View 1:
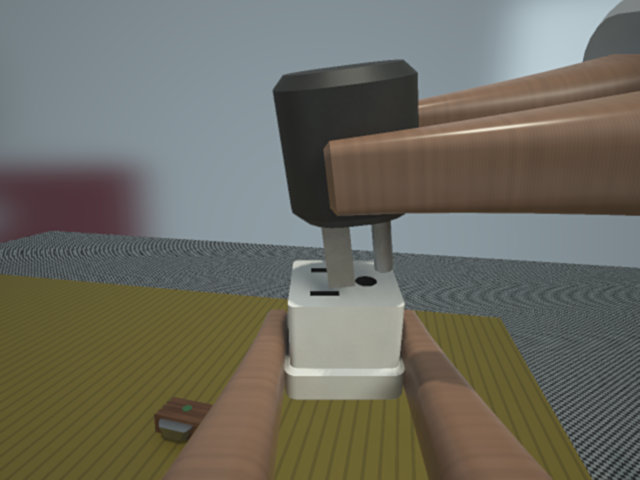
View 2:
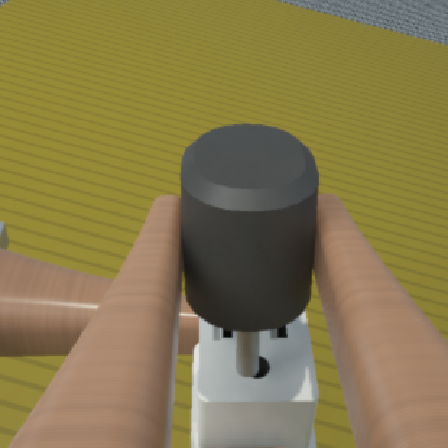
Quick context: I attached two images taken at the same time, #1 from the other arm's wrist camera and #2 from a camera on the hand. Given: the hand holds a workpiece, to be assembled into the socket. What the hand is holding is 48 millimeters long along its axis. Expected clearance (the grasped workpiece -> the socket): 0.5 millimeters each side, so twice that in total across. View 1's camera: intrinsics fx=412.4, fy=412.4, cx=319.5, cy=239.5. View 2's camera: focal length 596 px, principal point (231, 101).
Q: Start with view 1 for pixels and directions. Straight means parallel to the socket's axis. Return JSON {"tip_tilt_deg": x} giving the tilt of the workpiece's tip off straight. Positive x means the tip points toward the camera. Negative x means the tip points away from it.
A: {"tip_tilt_deg": -2}
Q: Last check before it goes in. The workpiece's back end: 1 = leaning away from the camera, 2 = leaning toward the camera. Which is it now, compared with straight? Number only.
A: 2
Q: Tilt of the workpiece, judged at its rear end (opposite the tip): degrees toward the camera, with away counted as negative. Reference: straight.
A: 2°
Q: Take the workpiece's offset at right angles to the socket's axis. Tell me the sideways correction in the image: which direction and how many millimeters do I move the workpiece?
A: Left, 4 mm
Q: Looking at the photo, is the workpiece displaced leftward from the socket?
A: No
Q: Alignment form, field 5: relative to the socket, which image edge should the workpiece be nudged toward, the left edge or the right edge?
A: Left edge
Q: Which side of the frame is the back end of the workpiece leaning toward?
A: Left
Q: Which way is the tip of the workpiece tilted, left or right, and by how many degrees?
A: Right, 7 degrees
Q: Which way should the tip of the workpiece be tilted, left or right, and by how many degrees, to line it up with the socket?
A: Left, 7 degrees
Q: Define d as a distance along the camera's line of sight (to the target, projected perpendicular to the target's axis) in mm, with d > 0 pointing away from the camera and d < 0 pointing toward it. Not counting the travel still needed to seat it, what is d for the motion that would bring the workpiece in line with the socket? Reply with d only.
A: 2
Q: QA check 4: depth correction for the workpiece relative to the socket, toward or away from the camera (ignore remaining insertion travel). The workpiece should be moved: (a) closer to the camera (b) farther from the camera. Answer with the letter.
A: b
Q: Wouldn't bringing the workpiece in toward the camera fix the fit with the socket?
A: No
